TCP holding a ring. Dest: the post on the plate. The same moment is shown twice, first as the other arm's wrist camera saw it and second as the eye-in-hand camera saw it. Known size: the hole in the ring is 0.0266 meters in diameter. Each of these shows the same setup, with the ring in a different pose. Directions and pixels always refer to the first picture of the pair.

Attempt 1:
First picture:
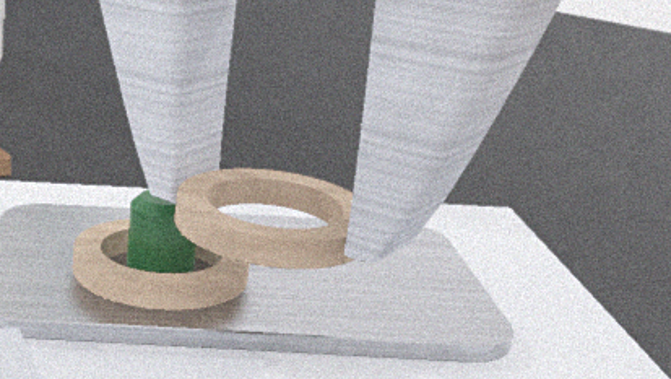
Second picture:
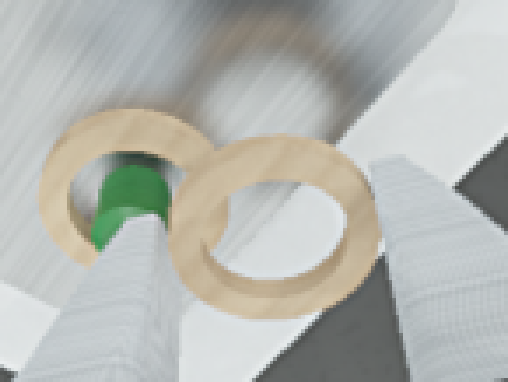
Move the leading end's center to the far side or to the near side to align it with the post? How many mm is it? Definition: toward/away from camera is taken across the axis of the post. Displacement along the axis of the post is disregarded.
far side, 16.5 mm

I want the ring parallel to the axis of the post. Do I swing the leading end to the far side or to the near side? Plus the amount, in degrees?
near side, 1°

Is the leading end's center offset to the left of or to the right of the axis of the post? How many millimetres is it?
right, 21.9 mm

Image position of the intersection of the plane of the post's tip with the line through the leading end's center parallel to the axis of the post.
x=270, y=233

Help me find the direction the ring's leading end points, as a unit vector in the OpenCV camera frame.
[-0.08, 0.92, 0.37]

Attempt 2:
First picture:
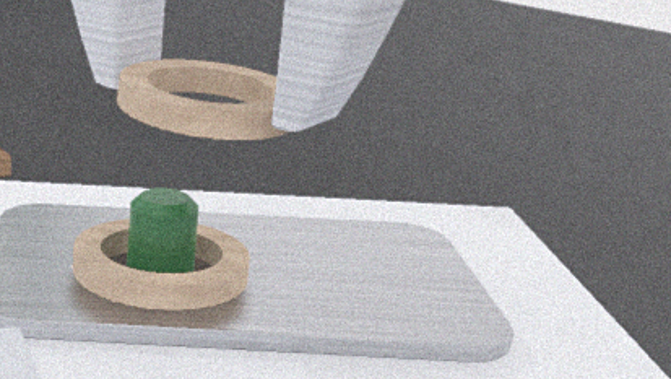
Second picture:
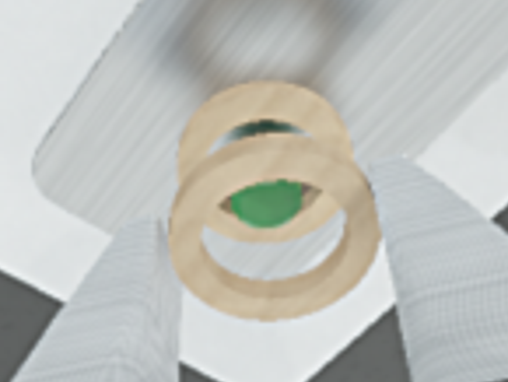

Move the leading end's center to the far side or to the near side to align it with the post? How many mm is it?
near side, 5.8 mm

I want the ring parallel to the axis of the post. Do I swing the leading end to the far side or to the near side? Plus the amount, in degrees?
near side, 2°

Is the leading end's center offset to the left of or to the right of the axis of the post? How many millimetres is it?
right, 7.2 mm

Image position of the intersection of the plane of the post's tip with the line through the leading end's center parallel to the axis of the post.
x=199, y=190

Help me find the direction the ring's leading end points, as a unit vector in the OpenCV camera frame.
[-0.10, 0.92, 0.38]

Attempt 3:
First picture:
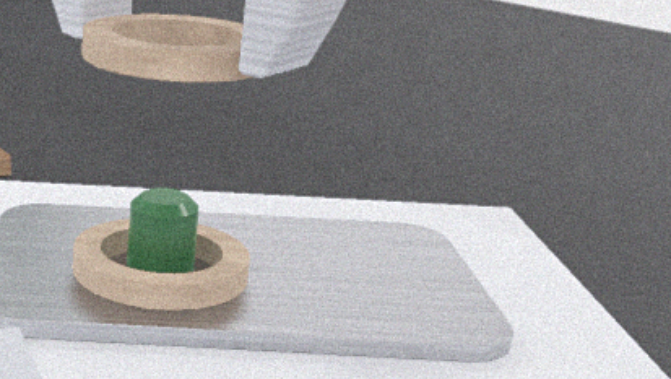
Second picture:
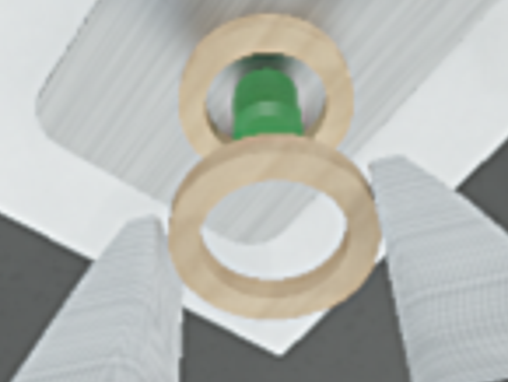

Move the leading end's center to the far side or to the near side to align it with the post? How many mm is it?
0.0 mm

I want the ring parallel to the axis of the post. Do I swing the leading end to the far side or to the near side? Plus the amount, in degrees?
0°

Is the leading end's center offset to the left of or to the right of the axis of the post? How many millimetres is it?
0.0 mm

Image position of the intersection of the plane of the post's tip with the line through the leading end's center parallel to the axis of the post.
x=165, y=196

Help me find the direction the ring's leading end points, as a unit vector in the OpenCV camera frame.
[-0.05, 0.94, 0.35]

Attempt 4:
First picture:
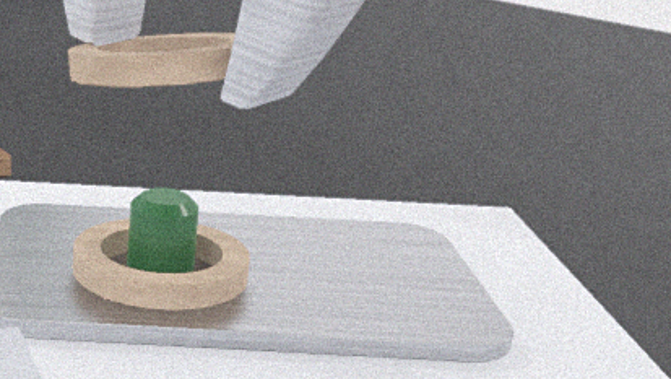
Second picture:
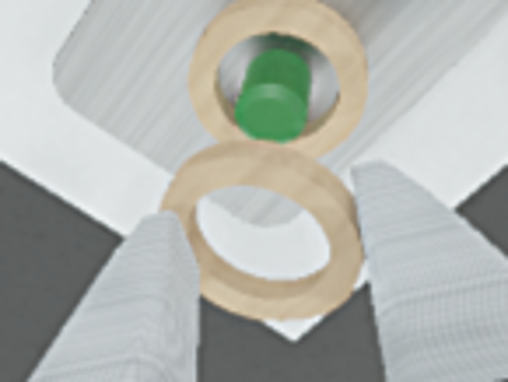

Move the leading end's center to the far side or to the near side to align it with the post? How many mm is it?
far side, 4.9 mm

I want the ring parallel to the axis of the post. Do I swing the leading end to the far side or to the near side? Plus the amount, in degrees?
far side, 6°

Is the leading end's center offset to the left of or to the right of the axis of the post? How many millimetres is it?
left, 1.8 mm

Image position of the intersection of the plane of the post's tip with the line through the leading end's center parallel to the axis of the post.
x=156, y=203

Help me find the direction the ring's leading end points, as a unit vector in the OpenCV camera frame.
[0.07, 0.97, 0.25]

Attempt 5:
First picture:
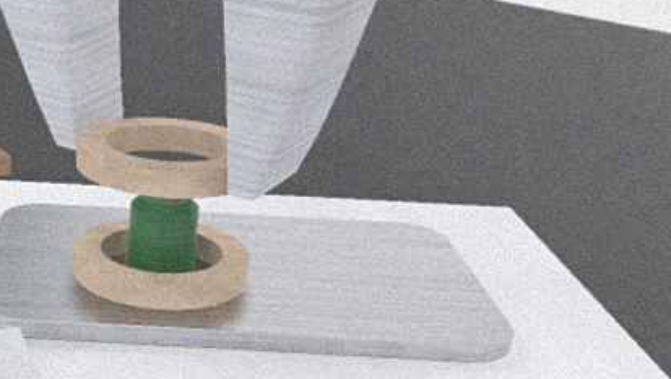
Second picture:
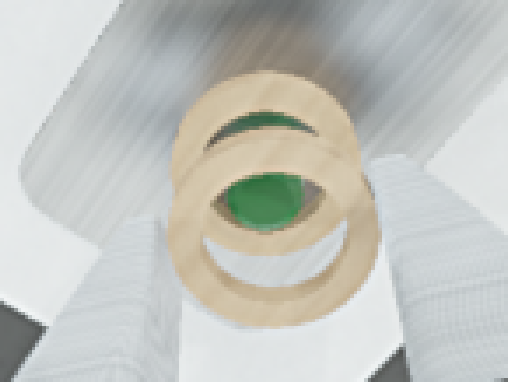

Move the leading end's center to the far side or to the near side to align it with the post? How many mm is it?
far side, 2.1 mm

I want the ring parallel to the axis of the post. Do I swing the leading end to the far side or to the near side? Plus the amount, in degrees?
0°

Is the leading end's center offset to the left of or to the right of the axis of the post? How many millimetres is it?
left, 0.1 mm

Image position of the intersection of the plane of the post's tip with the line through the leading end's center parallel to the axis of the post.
x=164, y=199

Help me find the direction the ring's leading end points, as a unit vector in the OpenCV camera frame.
[-0.05, 0.94, 0.34]

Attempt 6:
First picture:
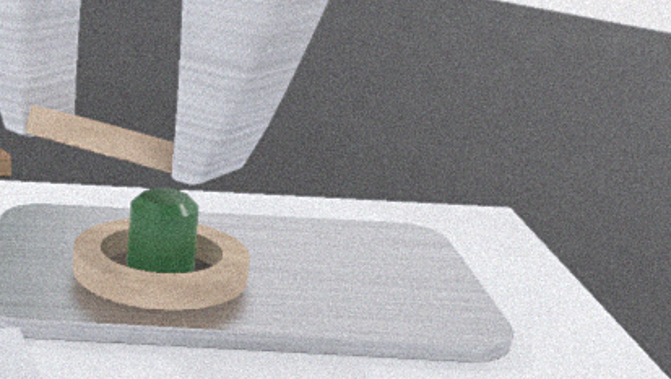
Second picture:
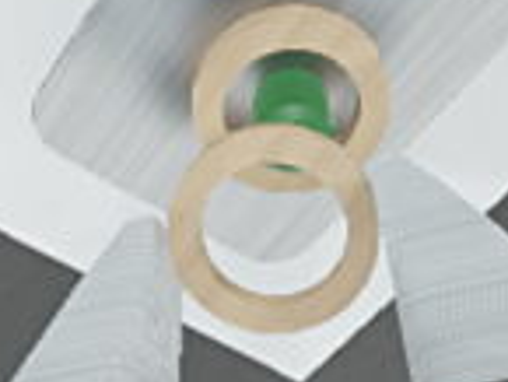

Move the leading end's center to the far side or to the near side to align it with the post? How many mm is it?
far side, 3.8 mm

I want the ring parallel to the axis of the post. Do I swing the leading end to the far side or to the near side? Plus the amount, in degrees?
far side, 17°

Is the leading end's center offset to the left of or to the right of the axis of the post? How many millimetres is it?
left, 11.4 mm

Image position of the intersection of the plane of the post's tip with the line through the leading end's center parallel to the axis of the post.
x=111, y=198

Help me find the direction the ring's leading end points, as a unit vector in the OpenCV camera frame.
[-0.26, 0.96, 0.06]
